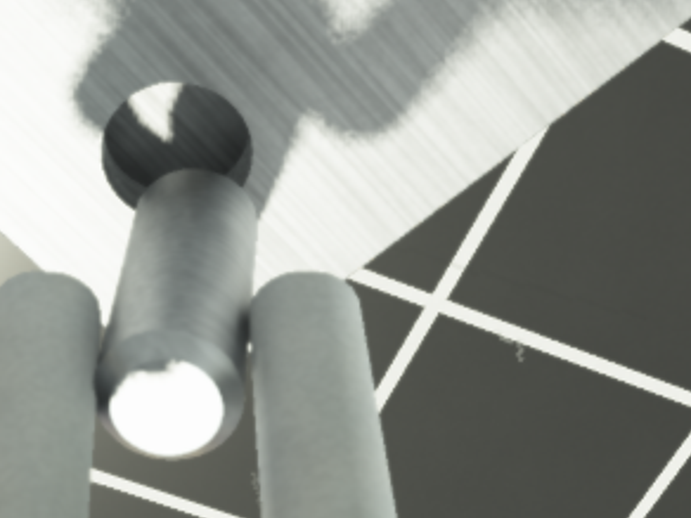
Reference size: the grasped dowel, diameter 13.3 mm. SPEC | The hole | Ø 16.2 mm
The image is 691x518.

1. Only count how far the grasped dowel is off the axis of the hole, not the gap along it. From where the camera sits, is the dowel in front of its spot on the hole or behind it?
behind
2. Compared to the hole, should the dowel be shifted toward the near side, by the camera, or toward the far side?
Toward the near side, 6.8 mm.
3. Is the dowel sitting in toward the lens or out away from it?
out
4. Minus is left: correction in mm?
-2.0 mm
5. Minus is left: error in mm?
2.0 mm
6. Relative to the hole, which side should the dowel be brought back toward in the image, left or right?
Left
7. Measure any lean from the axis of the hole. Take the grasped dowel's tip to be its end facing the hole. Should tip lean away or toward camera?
toward
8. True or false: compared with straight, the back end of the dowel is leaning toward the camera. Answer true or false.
true
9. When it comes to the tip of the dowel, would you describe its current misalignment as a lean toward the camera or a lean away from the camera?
Away
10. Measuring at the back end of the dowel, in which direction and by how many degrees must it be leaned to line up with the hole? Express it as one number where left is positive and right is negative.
-5°
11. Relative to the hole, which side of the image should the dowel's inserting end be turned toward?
Left
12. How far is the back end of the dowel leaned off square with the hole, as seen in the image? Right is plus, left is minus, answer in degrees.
-5°
